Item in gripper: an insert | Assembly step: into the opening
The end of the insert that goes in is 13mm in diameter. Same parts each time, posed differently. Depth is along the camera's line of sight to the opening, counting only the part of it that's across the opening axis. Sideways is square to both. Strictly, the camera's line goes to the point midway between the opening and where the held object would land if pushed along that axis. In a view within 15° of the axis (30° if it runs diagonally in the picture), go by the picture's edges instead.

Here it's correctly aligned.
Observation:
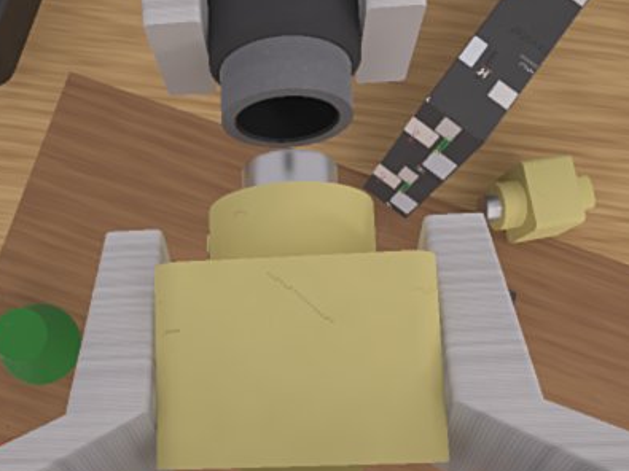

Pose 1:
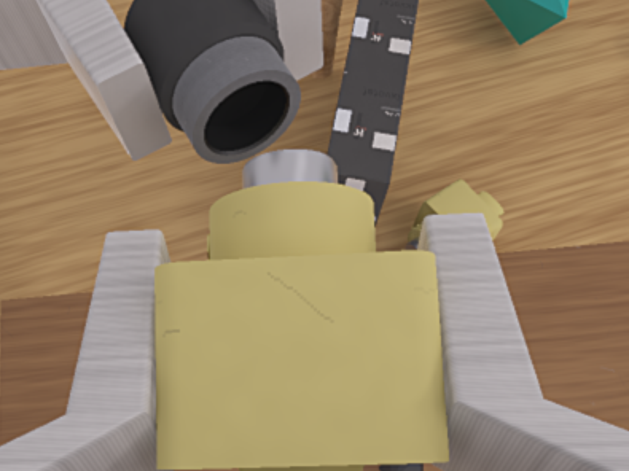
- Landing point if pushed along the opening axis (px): [243, 97]

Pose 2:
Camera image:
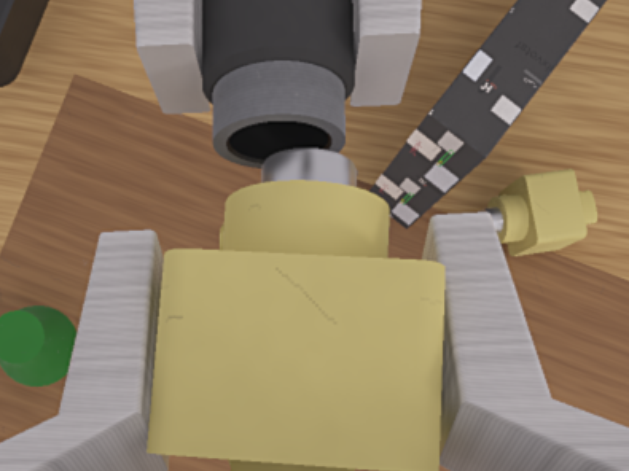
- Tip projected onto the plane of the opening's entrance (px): [308, 143]
